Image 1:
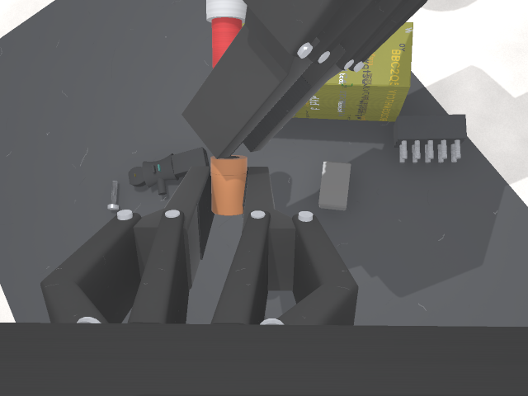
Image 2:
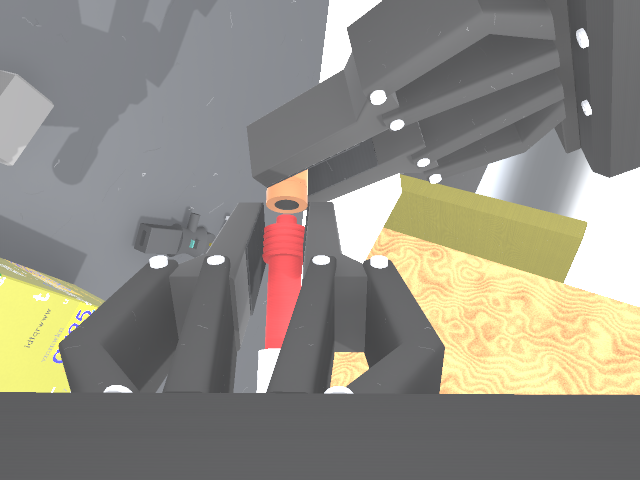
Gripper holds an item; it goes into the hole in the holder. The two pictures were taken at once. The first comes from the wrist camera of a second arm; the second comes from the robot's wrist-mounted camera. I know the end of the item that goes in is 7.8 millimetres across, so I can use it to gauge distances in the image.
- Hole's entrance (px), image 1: (228, 157)
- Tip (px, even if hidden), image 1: (228, 144)
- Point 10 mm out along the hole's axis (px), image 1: (228, 133)
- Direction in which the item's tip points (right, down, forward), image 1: [-0.01, 0.97, 0.24]
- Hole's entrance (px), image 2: (286, 205)
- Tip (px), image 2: (286, 218)
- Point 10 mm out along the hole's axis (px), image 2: (286, 229)
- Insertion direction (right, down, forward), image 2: [0.00, -0.93, 0.36]
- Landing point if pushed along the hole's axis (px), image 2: (287, 205)
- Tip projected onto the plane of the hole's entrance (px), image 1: (228, 157)
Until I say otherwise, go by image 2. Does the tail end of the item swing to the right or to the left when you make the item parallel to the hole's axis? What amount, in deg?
0.0 degrees
